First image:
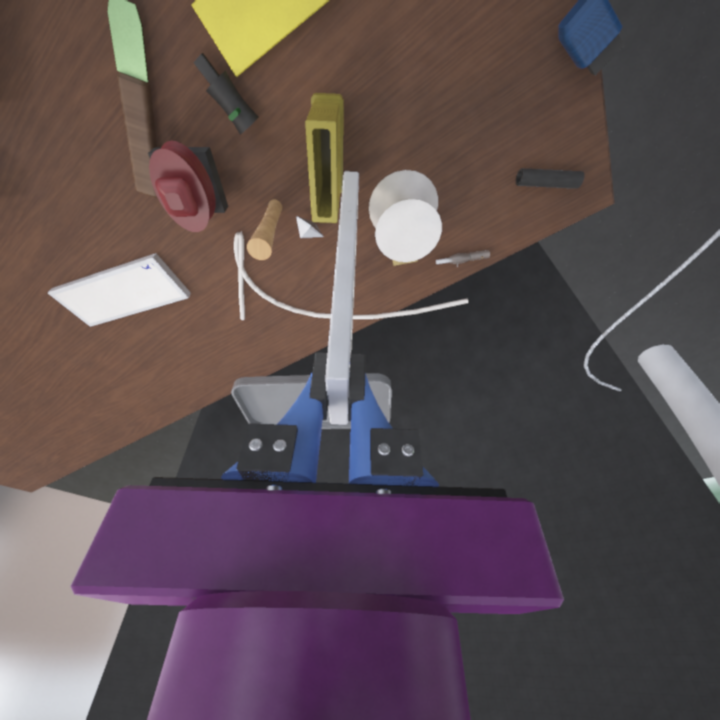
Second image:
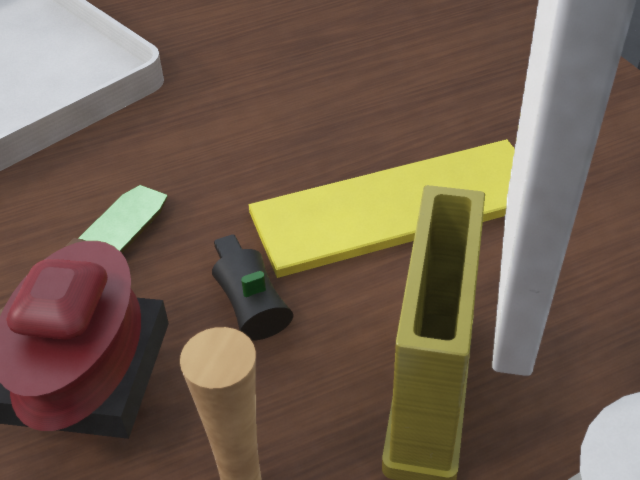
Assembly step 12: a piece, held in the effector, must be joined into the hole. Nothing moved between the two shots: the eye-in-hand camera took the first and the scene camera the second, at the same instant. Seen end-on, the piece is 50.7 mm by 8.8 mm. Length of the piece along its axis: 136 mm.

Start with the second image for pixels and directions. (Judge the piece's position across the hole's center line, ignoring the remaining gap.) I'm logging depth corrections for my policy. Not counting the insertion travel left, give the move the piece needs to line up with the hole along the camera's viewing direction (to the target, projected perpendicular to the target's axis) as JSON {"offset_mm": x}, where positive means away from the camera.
{"offset_mm": 13.9}
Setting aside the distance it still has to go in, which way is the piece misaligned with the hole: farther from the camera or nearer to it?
Nearer
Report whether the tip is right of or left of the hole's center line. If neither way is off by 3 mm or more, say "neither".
right
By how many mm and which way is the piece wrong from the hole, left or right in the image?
18.9 mm right
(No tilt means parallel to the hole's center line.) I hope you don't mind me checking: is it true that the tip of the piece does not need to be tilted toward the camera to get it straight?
No
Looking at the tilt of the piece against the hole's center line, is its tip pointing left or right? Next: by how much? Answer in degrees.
right, 1 deg
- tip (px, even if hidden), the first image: (350, 210)
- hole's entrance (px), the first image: (323, 177)
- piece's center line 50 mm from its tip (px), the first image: (347, 265)
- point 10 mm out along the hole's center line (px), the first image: (321, 183)
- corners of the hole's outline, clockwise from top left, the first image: (311, 128), (330, 129), (332, 218), (316, 217)
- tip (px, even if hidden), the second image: (518, 278)
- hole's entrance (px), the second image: (444, 261)
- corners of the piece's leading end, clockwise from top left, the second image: (509, 195), (540, 198), (529, 375), (494, 370)
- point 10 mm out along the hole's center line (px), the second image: (447, 234)
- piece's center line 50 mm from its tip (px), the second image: (547, 141)
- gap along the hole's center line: 12.6 mm
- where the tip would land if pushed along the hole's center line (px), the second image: (511, 312)
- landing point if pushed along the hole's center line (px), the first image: (351, 201)
